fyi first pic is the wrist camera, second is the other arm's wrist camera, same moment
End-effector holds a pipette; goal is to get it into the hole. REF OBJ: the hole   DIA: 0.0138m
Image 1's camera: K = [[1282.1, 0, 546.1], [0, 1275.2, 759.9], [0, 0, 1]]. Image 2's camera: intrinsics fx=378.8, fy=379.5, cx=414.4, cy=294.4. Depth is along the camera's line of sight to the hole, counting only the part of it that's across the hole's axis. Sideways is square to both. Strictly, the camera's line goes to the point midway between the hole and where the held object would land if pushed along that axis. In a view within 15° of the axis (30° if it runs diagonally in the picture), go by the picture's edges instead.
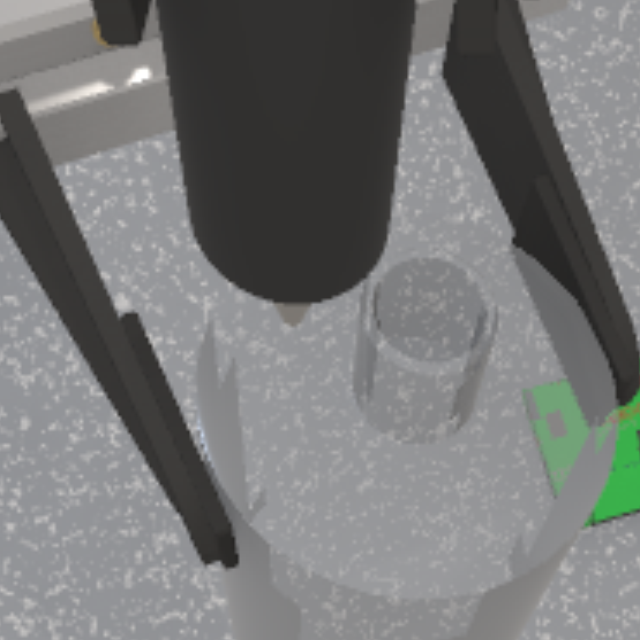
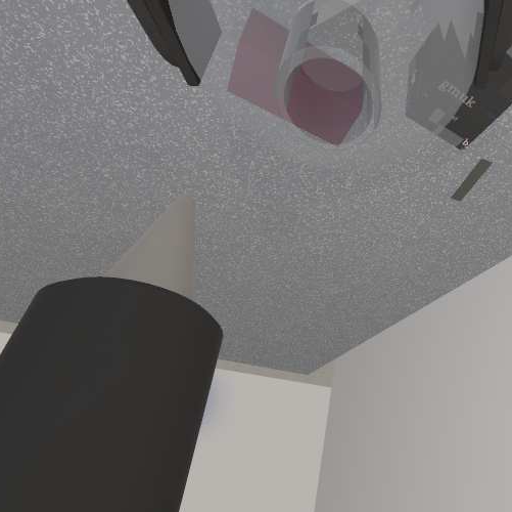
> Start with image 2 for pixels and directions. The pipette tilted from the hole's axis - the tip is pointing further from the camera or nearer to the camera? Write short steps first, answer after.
Tip at (186,200)
30 mm back along its center line: (99,420)
If it were straight, that would be at (97,414)
The difference has a component of 6.3 px further from the camera
At about 3.48 px/mm, that's 6.3 / 3.48 = 1.8 mm
Its rear end leans asin(1.8 / 30) = 3° that way, so its tip points nearer to the camera
Answer: nearer
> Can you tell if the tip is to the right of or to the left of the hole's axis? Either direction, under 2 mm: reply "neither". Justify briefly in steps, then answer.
Tip at (186,200), hole at (329,105)
Gap along the axis ≈ 16.5 mm
Pushed straight in, it lands at (214,133)
Its miss has a component of 104.2 px to the left
Scale that way ≈ 6.95 px/mm
Offset = 104.2 / 6.95 = 15.0 mm
Answer: left
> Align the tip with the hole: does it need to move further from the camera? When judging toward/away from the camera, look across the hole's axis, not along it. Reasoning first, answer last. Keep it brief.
Image 2: tip at (186,200), hole at (329,105)
Image 1: tip at (292,316), hole at (430,309)
Let g be the gap along the axis, d the offset away from image 2's camera, and s the offset to the right in image 2
s ≈ -15.0 mm
In image 2 it looks 16.0 mm out along the axis: 0.47 g + 0.86 d + 0.2 s = 16.0
In image 1 it looks -3.8 mm out along the axis: 0.52 g - 0.85 d + 0.08 s = -3.8
Solving: g = 16.4 mm, d = 13.1 mm
Answer: no
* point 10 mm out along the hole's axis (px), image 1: (439,261)
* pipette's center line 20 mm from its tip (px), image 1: (290,208)
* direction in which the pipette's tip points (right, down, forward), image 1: [-0.19, 0.14, 0.97]
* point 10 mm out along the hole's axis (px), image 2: (325,141)
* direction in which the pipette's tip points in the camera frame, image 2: [-0.05, -0.84, 0.54]
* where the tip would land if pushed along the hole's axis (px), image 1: (292,392)
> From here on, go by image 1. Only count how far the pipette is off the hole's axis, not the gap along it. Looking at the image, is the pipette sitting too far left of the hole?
Yes
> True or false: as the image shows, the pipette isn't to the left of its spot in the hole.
False
